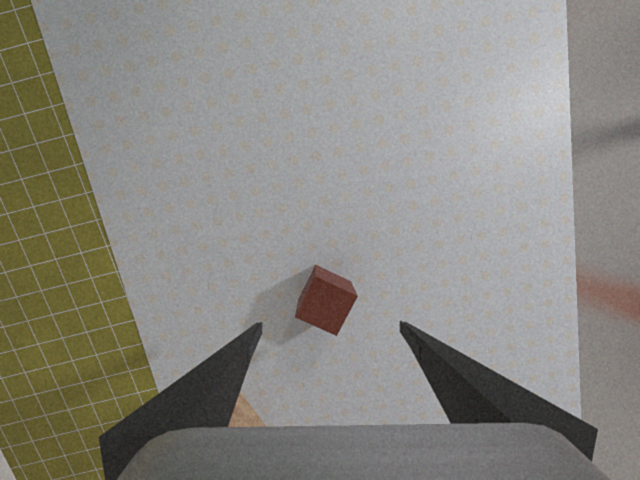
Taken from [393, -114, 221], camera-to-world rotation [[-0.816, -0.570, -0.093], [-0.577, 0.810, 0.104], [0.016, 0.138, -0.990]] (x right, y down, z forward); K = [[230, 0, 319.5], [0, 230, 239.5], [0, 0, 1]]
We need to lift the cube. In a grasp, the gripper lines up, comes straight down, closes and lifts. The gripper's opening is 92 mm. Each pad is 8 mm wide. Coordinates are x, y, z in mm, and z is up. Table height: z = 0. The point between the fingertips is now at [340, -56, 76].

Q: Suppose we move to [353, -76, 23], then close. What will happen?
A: A finger catches its edge, and pushes it aside.

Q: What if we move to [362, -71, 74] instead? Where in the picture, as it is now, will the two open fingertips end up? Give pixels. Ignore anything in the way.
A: [247, 290] and [385, 289]

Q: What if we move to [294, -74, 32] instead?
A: [329, 312] and [434, 311]

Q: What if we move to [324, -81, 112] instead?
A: [299, 341] and [478, 339]

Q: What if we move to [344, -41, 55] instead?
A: [253, 325] and [373, 324]

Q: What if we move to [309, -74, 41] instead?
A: [316, 307] and [426, 306]

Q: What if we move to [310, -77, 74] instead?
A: [316, 324] and [450, 323]

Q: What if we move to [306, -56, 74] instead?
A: [304, 351] and [435, 349]

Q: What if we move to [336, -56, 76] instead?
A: [267, 329] and [403, 328]
